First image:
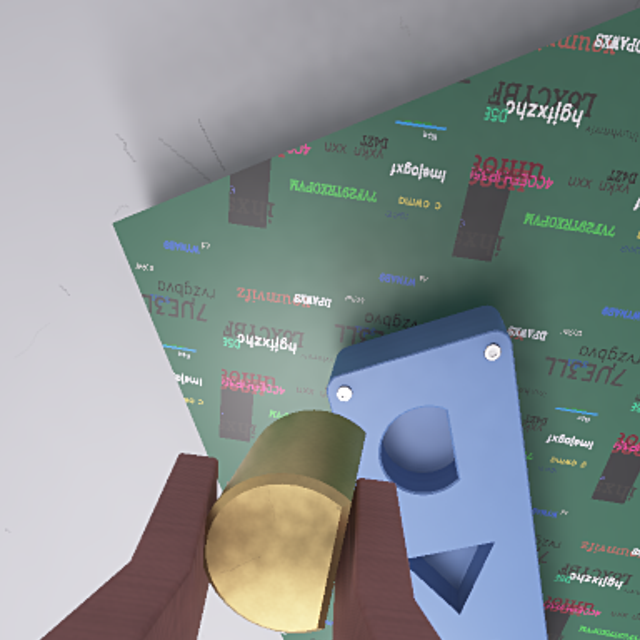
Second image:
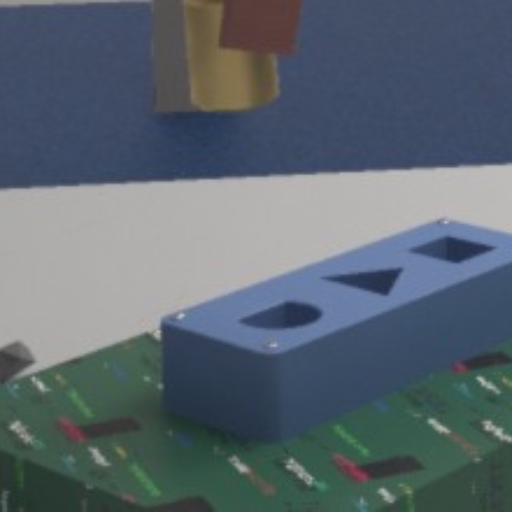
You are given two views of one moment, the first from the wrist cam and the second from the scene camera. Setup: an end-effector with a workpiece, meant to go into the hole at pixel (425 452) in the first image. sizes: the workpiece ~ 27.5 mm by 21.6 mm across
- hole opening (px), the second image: x=279, y=314
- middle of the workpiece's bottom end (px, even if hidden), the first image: x=315, y=479
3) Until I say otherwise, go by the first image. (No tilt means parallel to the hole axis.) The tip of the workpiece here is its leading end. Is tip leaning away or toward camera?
away
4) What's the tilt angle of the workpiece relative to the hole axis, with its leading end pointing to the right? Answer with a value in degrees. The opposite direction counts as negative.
1
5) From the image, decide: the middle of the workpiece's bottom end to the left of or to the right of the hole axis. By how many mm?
left, 26 mm
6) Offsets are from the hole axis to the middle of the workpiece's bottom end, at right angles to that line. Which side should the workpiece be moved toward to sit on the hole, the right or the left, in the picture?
right
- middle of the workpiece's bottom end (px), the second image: x=235, y=100
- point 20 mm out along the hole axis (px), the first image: x=426, y=480
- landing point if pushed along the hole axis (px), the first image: x=347, y=356
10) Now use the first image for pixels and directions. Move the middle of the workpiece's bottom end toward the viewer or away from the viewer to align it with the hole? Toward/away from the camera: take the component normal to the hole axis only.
away
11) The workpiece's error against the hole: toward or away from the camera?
Toward
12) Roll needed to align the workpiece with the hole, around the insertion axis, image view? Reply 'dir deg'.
ccw 26
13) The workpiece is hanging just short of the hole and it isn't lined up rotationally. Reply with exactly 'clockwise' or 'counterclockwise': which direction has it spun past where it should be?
clockwise
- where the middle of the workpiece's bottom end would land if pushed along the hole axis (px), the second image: x=240, y=352
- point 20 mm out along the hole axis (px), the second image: x=278, y=257
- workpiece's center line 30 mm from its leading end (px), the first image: x=290, y=548
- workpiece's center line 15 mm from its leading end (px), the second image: x=231, y=54
